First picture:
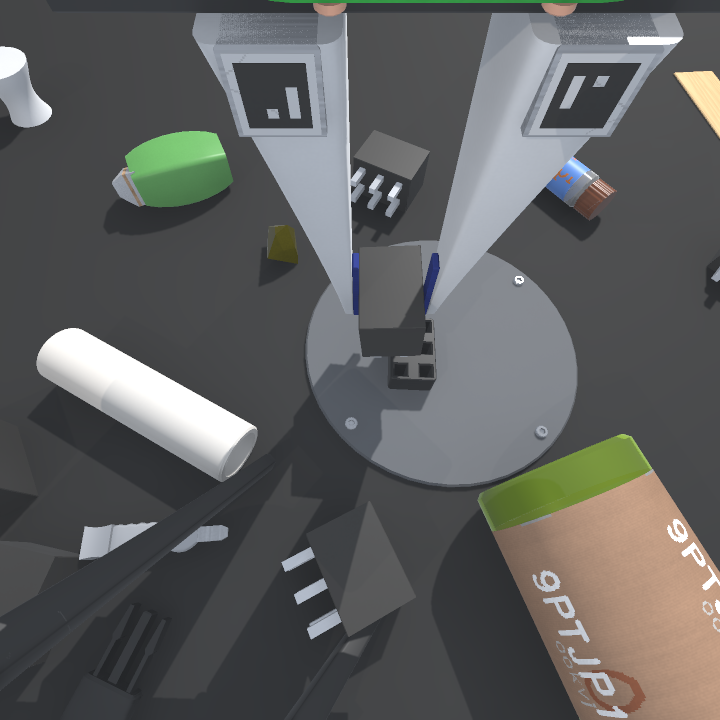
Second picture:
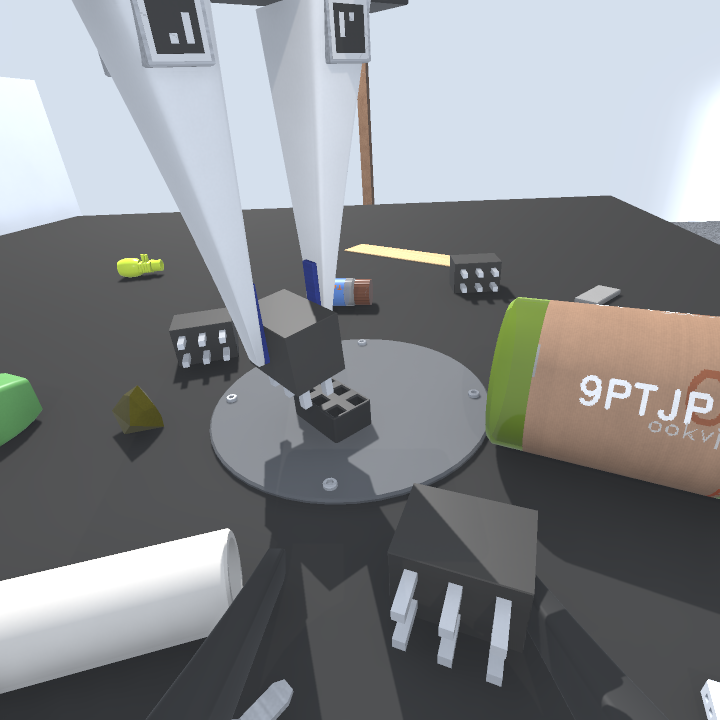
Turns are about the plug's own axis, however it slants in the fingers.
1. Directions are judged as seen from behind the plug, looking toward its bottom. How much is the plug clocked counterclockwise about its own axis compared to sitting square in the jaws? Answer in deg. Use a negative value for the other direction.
0
